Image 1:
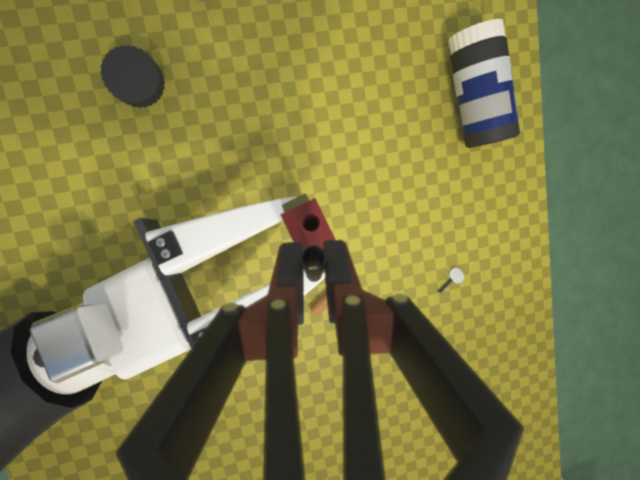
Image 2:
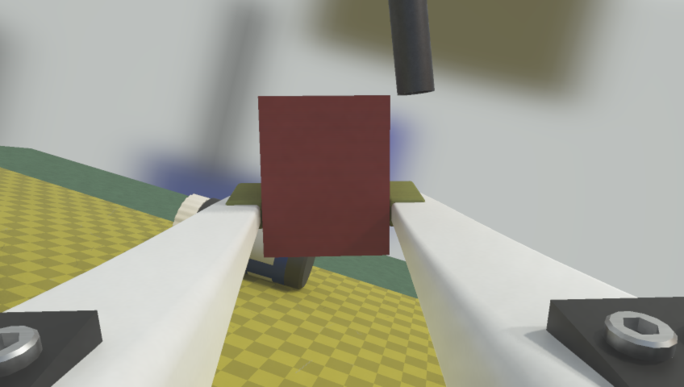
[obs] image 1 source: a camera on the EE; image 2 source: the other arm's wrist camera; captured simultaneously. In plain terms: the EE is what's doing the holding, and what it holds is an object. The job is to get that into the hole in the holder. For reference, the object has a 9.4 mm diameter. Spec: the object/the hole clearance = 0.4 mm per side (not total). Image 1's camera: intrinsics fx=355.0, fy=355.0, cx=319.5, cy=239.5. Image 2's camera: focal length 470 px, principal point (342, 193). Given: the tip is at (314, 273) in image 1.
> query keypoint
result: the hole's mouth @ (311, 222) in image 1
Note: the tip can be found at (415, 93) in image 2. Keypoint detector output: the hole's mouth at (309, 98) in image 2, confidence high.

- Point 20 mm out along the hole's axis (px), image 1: (310, 218)
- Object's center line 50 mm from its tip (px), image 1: (313, 264)
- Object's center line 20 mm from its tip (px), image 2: (408, 10)
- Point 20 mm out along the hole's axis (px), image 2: (308, 21)
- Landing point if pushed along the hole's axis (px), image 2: (415, 95)
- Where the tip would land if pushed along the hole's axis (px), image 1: (314, 273)
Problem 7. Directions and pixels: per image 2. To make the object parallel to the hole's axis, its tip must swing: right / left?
Left
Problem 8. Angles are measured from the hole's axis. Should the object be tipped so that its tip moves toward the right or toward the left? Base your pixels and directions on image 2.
Its tip should move toward the left.
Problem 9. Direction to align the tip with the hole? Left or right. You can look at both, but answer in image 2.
Left
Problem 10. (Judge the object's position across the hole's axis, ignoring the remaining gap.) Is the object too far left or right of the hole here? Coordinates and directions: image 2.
right
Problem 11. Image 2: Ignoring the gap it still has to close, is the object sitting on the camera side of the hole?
Yes
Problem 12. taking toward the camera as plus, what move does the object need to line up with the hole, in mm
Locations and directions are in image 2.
-8.9 mm
